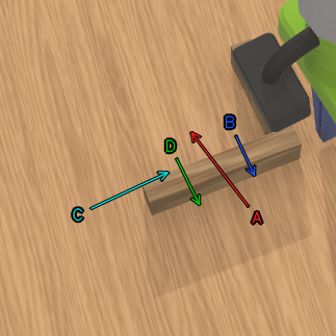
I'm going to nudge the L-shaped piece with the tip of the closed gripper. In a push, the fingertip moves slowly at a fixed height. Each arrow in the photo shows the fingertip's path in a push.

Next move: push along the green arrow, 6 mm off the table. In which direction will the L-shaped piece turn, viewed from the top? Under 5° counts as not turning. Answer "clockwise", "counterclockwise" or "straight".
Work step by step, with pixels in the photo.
The push goes from [176, 158] to [199, 204].
In the photo, it goes mostly down.
The center of mass is at [238, 138]. Projected to the push's height, it's at [238, 143].
The push's line passes left of the center of mass.
Pushing down, left of the center of mass, turns it counterclockwise.
Answer: counterclockwise
